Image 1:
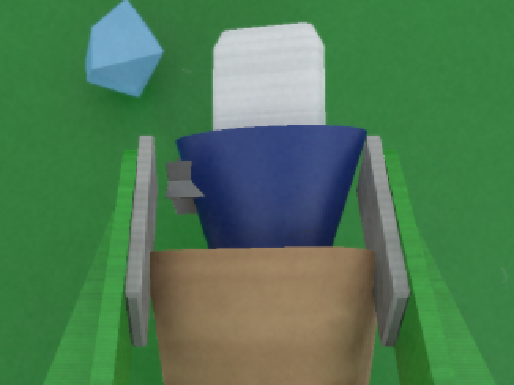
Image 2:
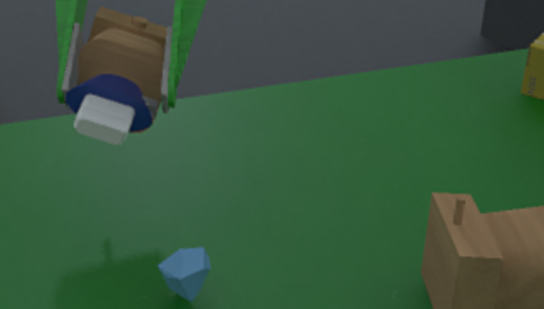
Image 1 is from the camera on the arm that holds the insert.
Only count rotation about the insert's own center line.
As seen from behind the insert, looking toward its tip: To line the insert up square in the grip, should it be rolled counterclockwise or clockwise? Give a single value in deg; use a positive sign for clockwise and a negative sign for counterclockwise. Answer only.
17
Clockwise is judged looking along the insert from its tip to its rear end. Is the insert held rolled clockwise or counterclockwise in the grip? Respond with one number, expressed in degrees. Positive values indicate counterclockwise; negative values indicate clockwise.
-17
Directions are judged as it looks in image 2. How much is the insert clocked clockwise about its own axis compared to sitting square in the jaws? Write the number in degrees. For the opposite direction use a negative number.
17
